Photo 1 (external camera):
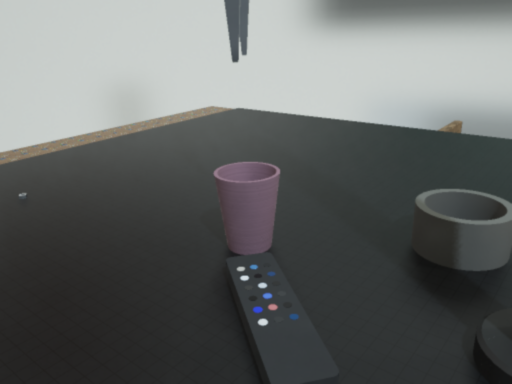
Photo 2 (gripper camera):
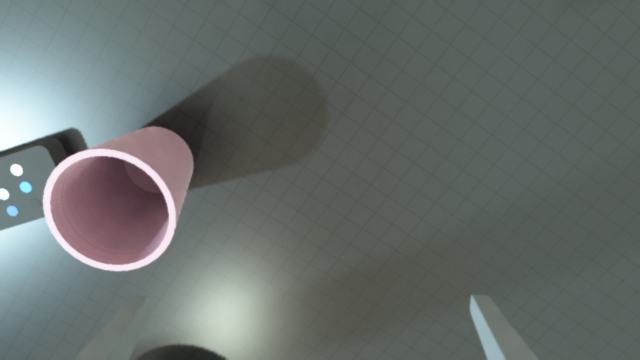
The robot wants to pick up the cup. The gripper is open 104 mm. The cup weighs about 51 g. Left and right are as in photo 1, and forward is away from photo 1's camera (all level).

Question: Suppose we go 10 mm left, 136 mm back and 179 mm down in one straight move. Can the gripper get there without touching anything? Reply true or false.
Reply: false
